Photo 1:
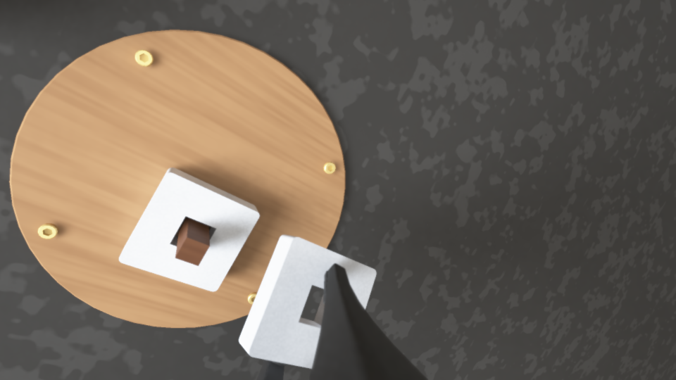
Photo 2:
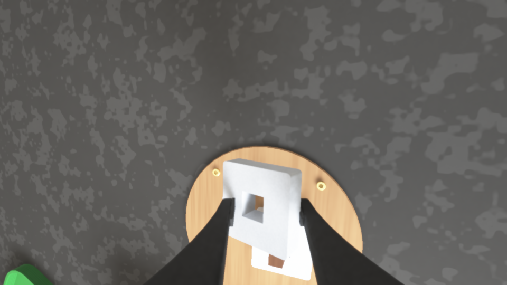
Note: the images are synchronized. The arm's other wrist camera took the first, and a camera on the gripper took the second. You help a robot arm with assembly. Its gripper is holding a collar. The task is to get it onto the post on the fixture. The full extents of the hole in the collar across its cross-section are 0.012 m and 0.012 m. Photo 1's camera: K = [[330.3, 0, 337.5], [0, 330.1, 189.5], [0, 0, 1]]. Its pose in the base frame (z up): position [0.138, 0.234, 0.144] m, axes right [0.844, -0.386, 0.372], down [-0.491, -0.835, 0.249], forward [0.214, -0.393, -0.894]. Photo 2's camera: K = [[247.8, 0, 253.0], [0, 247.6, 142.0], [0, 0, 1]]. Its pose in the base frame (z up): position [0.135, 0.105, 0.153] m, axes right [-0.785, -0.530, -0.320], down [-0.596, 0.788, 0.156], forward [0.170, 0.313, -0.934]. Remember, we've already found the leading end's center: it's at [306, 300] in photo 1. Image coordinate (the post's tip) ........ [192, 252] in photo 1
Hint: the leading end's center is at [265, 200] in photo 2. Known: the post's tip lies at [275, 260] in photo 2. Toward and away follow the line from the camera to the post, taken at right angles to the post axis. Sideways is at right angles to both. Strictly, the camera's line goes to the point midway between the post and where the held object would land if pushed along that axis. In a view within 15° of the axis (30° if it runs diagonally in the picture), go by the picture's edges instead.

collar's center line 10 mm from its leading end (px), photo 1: [320, 307]
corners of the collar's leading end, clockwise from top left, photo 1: [281, 232], [361, 265], [329, 362], [236, 343]
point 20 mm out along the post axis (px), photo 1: [191, 281]
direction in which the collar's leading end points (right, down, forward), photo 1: [-0.54, 0.03, 0.84]
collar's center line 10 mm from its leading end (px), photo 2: [252, 207]
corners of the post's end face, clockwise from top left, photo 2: [268, 252], [282, 255], [282, 268], [268, 265]
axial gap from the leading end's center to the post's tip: 13.4 mm
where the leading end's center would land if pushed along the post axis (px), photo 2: [272, 191]
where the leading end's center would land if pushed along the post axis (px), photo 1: [296, 281]
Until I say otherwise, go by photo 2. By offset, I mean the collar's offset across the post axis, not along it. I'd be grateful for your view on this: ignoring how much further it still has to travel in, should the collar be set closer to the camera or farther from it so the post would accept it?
farther
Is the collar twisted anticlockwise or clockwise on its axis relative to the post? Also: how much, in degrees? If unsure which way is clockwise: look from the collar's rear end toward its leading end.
anticlockwise, 1°
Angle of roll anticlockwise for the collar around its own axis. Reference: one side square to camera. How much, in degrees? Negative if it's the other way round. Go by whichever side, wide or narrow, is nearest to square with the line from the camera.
-34
